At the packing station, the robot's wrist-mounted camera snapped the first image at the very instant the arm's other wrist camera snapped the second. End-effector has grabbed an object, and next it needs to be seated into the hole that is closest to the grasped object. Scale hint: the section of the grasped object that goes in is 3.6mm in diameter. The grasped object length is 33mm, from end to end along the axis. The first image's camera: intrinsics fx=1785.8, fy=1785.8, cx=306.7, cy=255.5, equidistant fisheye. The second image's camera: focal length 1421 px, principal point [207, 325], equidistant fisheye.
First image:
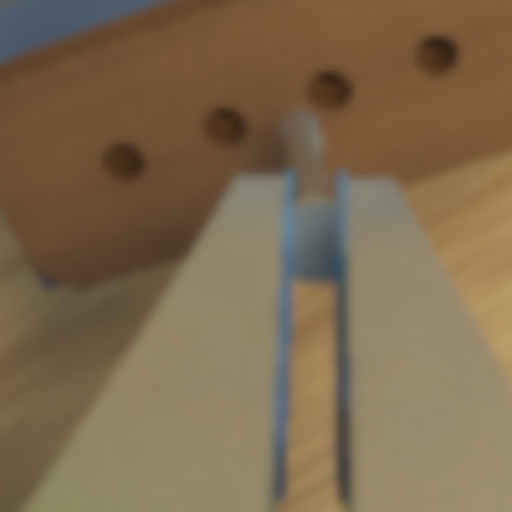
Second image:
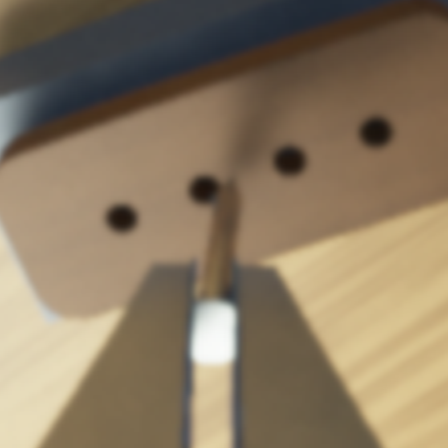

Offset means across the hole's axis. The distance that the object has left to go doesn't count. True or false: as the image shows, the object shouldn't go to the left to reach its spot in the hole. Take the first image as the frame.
True
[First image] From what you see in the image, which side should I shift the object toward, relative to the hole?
The right
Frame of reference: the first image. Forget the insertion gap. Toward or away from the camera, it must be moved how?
Toward the camera
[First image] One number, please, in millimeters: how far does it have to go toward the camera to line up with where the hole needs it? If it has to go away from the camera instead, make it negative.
+1.9 mm
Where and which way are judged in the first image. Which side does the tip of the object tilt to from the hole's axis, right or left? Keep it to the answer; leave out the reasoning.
Left
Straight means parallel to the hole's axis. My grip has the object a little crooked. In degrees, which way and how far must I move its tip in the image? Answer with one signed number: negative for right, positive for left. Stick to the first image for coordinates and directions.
-4°
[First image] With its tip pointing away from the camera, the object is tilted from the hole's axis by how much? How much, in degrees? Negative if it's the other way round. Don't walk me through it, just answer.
6
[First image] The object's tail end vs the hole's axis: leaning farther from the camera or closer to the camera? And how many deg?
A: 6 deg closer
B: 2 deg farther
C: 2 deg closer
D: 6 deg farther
A
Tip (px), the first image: [296, 107]
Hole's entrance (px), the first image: [329, 91]
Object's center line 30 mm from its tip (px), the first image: [316, 227]
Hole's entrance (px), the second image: [204, 190]
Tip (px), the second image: [231, 178]
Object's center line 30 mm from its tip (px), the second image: [212, 314]
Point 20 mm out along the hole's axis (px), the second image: [202, 263]
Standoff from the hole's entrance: 0.2 mm
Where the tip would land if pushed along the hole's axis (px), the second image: [231, 177]
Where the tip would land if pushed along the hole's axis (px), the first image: [296, 107]
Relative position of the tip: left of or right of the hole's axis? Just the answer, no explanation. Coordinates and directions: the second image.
Right
